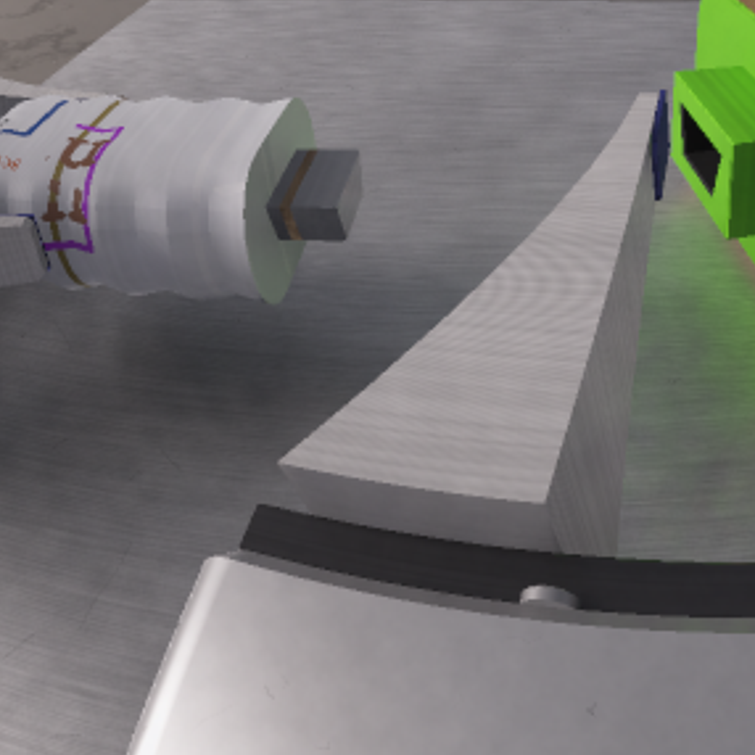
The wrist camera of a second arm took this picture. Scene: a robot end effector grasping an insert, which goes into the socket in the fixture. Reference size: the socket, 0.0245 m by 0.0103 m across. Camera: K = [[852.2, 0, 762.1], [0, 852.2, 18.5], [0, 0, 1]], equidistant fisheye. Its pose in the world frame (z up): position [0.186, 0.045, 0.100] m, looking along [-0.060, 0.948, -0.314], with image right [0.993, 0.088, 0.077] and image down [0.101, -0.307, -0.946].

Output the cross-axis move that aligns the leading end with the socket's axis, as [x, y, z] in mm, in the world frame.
[0.0, 0.0, 3.0]
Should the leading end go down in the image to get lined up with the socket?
no
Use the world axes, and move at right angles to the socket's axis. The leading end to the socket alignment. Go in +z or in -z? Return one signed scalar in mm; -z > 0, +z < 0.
-3.0
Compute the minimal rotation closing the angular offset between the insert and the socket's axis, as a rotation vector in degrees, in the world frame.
[0, 1, 10]
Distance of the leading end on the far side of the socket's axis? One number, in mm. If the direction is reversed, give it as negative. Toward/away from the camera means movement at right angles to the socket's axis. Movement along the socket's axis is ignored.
1.5
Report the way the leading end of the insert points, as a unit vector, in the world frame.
[0.95, 0.31, 0.01]
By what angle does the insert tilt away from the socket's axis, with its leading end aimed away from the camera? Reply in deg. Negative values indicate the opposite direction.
-9.2
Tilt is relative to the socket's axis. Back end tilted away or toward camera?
away
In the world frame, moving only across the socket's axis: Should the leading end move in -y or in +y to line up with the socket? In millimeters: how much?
0.0 mm
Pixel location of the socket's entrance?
[698, 151]
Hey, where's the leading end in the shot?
[352, 197]
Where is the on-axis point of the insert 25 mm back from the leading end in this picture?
[232, 194]
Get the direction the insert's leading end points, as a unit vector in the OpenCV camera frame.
[0.97, -0.01, 0.23]
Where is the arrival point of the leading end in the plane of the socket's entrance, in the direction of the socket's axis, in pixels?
[697, 164]
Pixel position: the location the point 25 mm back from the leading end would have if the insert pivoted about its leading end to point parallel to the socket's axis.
[227, 205]
